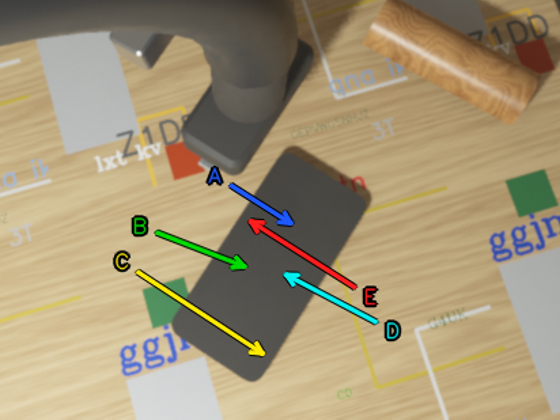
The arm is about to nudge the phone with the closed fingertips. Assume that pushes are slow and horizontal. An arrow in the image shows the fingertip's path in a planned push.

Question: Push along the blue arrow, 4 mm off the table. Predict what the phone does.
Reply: It slides, and turns clockwise by about 20° (seen from above).
